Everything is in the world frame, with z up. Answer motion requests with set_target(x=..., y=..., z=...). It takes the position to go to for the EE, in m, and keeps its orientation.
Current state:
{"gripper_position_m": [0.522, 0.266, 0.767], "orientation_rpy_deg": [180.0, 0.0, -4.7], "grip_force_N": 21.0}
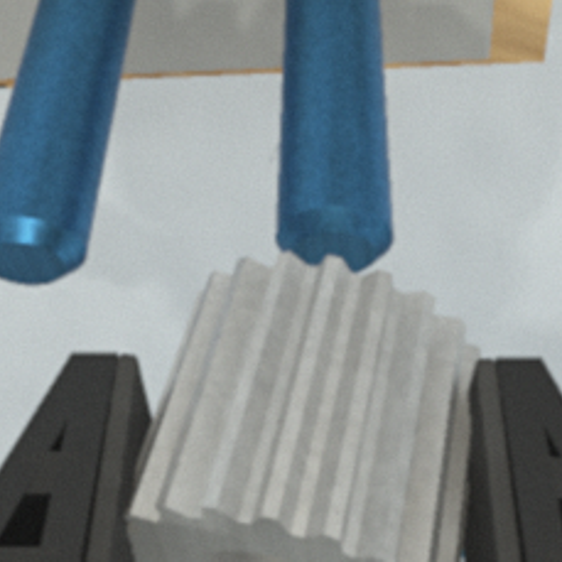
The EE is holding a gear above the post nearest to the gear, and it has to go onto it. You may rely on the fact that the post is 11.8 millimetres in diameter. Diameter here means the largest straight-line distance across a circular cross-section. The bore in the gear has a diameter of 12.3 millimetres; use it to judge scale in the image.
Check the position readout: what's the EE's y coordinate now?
0.266
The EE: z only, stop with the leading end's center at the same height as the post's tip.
set_target(x=0.522, y=0.266, z=0.757)
